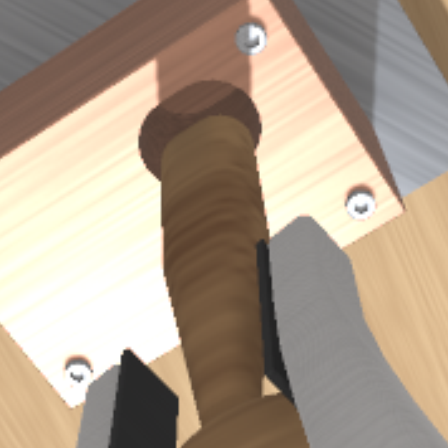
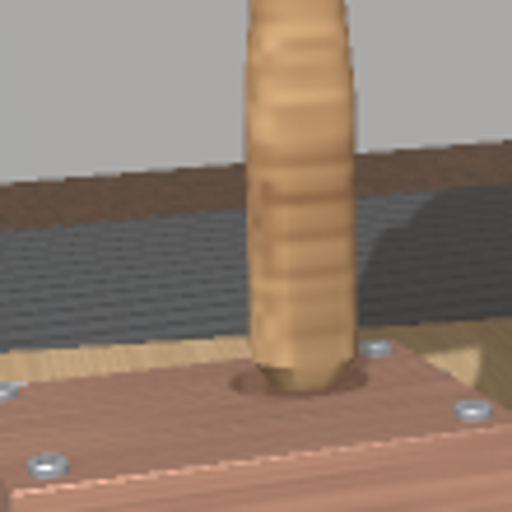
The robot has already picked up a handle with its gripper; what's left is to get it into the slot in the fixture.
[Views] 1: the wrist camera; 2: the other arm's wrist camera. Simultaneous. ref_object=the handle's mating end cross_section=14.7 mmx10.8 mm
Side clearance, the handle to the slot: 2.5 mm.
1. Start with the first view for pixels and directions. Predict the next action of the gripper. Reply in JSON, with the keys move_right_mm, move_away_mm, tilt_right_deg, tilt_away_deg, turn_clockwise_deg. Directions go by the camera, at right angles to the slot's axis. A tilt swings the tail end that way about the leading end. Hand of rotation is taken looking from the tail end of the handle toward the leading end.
{"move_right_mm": -0.9, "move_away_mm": -1.7, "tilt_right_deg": 0, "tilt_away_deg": 0, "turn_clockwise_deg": 0}
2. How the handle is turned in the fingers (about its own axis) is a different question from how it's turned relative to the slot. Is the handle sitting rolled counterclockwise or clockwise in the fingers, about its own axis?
Clockwise
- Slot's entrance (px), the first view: [199, 135]
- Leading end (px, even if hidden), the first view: [206, 146]
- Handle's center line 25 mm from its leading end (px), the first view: [212, 211]
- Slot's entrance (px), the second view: [299, 380]
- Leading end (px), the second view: [304, 383]
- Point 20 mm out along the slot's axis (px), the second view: [296, 237]
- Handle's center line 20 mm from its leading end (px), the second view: [301, 239]
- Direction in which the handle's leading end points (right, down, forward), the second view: [0.02, 0.96, 0.27]
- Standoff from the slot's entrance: 0.01 cm
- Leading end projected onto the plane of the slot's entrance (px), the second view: [304, 384]
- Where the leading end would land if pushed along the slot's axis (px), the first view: [206, 145]
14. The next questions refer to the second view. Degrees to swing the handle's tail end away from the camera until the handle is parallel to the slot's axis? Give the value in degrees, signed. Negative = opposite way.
0
